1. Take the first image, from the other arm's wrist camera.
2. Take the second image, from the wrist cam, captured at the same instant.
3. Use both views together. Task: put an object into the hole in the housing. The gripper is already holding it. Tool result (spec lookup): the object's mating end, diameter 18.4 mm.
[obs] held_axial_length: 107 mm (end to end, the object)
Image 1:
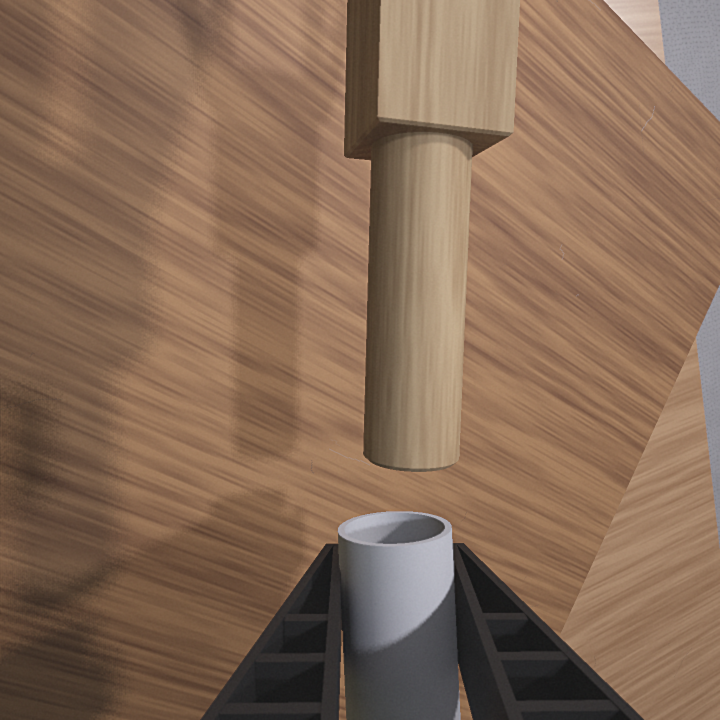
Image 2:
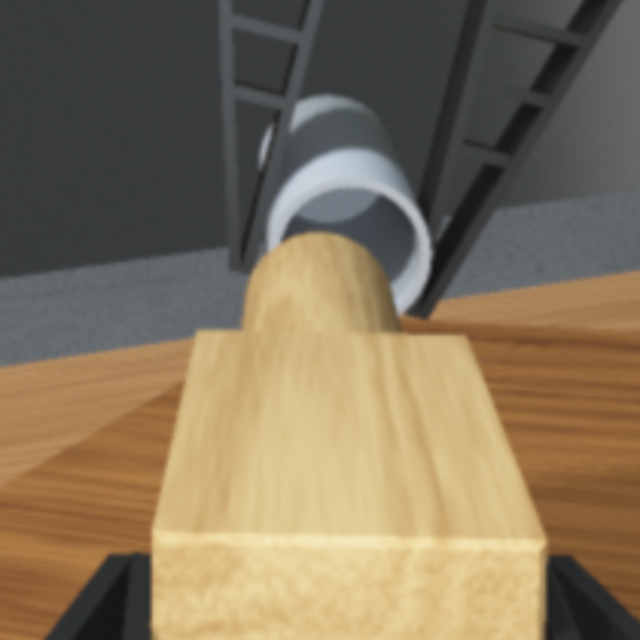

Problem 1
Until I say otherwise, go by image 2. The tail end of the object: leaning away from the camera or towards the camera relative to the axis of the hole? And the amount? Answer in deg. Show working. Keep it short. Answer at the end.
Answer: Leading end at [319, 304]
50 mm back along its center line: [327, 433]
If it were straight, that would be at [350, 489]
The difference has a component of 57.9 px towards the camera
At about 9.9 px/mm, that's 57.9 / 9.9 = 5.8 mm
Its tail end leans asin(5.8 / 50) = 7° that way, so its leading end points away from the camera
Answer: towards, 7°
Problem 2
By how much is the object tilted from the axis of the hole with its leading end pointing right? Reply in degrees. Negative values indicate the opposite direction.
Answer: 1
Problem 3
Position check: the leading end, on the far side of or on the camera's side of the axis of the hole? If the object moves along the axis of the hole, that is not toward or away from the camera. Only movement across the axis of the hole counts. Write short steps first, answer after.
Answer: Image 2: leading end at [319, 304], hole at [349, 255]
Image 1: leading end at [410, 459], hole at [394, 527]
Let g be the gap along the axis, d the offset away from image 2's camera, and s the offset to the right in image 2
s ≈ -5.1 mm
In image 2 it looks 5.0 mm out along the axis: 0.33 g + 0.94 d + 0.03 s = 5.0
In image 1 it looks 12.4 mm out along the axis: 0.96 g + 0.25 d - 0.14 s = 12.4
Solving: g = 11.8 mm, d = 1.3 mm
Answer: far side
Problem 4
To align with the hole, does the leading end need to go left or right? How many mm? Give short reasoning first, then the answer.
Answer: Leading end at [319, 304], hole at [349, 255]
Gap along the axis ≈ 11.9 mm
Pushed straight in, it lands at [313, 273]
Its miss has a component of 38.8 px left
Scale that way ≈ 7.65 px/mm
Offset = 38.8 / 7.65 = 5.1 mm
Answer: right, 5.1 mm
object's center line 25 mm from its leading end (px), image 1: [415, 329]
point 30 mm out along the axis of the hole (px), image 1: [387, 366]
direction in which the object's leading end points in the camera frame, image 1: [-0.03, 1.00, 0.09]
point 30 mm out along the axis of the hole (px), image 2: [370, 340]
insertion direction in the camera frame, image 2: [-0.02, -0.19, 0.98]
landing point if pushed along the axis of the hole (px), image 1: [413, 520]
